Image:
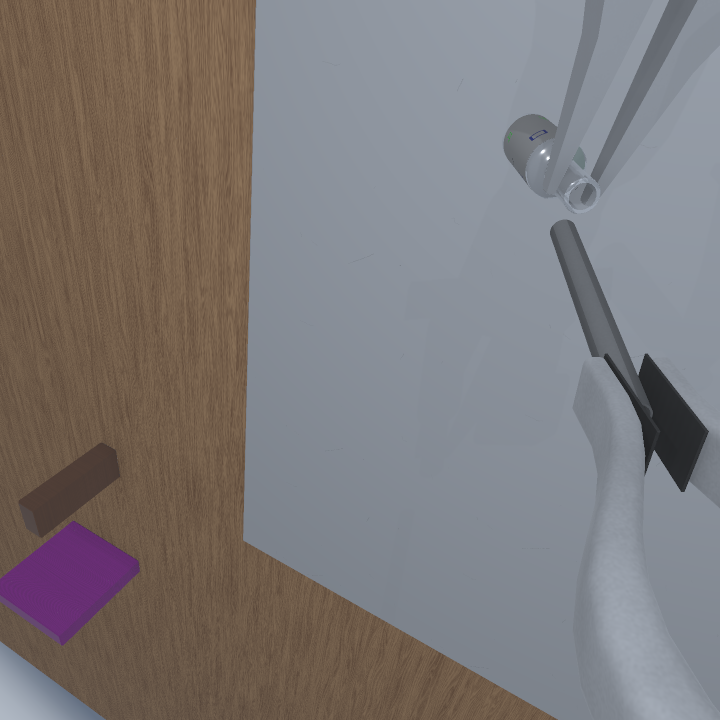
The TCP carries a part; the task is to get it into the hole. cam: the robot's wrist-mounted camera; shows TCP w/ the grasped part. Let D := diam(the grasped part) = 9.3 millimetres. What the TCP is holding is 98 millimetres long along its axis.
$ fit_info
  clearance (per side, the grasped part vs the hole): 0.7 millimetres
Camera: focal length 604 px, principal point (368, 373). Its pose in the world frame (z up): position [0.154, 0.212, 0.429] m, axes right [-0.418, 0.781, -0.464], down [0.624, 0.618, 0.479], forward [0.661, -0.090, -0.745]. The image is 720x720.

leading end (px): (562, 231)
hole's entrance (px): (582, 196)
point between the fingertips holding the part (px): (618, 381)
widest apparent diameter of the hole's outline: 30 px
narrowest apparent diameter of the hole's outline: 25 px
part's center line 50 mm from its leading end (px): (591, 307)
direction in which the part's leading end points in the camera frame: [0.06, -0.65, 0.76]
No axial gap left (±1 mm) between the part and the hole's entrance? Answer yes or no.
no
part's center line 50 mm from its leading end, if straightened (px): (609, 291)
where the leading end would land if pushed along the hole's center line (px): (549, 213)
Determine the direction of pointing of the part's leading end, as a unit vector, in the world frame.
[0.07, -0.42, -0.90]
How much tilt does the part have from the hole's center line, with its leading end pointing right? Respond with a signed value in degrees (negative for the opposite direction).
4
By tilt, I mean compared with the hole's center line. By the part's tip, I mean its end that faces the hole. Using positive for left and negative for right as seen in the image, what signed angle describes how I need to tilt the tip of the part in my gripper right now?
4°
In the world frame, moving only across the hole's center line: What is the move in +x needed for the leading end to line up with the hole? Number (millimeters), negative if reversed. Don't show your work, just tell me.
-11.0
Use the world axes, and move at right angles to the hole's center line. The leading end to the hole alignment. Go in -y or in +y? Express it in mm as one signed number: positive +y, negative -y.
6.0
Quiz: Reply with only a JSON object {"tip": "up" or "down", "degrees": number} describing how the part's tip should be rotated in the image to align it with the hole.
{"tip": "down", "degrees": 7}
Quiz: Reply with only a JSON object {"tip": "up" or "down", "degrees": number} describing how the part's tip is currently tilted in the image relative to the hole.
{"tip": "up", "degrees": 7}
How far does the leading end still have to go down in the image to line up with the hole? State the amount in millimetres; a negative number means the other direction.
-6.9
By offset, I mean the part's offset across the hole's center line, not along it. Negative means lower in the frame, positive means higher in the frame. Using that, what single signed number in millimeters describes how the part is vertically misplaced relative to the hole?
-6.9 mm
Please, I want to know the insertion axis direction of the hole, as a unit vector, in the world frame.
[0.20, -0.43, -0.88]
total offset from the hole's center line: 13.7 mm
